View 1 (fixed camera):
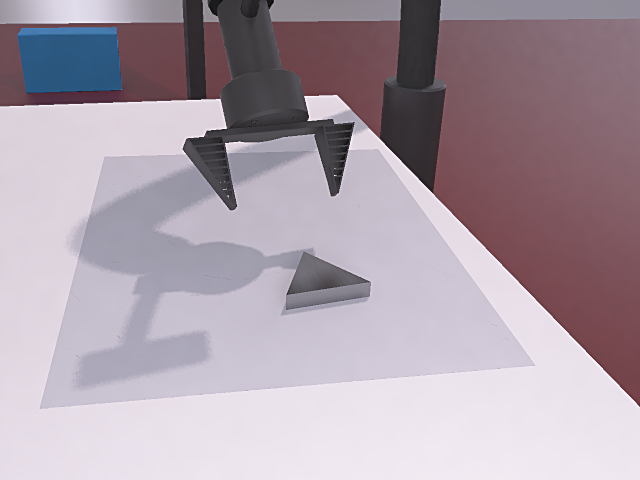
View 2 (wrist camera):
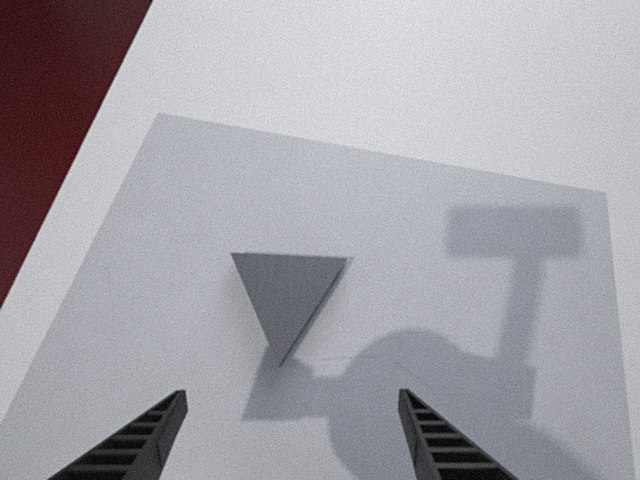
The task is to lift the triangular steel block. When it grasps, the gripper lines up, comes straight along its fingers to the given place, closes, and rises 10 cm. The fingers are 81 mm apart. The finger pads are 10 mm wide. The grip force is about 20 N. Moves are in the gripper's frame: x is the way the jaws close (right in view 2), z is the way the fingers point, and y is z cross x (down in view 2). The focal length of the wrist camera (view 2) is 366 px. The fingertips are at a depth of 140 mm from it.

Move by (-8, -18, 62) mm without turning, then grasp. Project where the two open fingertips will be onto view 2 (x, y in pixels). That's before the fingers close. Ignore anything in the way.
(208, 290) and (360, 290)

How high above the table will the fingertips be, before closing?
15 mm

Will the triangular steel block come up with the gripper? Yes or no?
No

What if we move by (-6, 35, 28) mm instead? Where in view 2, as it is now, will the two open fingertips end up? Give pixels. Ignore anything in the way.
(203, 419) and (370, 418)

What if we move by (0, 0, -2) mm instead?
(185, 404) and (399, 403)
